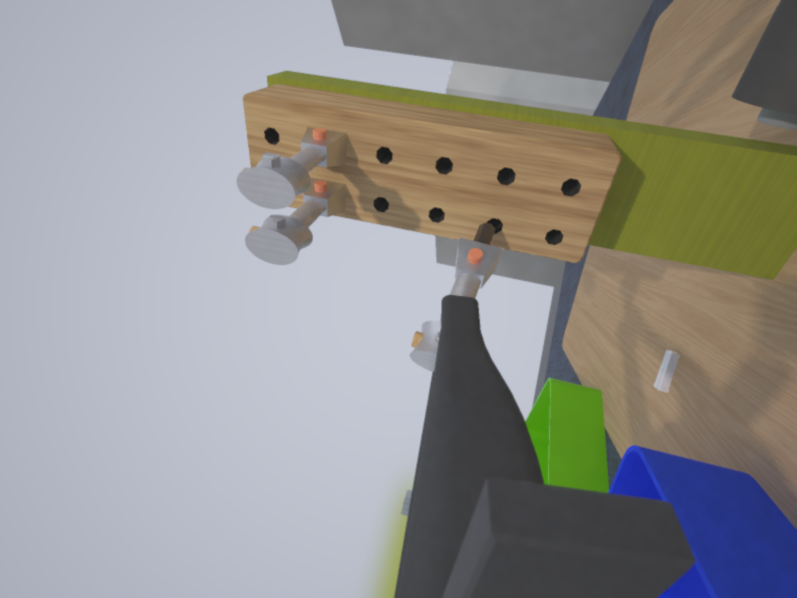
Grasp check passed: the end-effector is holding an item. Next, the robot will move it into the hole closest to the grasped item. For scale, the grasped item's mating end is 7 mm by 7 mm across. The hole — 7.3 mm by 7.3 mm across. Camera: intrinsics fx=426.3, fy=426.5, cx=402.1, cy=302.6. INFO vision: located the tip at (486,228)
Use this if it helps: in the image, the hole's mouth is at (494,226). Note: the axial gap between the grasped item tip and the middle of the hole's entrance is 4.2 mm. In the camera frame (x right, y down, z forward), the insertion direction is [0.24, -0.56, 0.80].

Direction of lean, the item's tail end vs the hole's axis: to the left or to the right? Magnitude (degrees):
7° left
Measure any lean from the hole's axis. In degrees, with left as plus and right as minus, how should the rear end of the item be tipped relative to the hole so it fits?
-7°
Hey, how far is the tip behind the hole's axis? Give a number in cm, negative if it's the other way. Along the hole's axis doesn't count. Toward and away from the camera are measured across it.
0.0
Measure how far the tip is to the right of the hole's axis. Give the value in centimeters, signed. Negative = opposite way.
-0.3
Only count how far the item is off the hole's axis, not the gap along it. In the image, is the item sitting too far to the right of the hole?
No
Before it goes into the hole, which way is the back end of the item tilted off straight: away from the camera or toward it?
The back end is tilted 19° away from the camera.
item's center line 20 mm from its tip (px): (475,261)
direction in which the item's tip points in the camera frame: [0.35, -0.77, 0.54]
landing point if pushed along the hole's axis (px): (487,224)
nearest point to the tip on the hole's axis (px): (493,230)
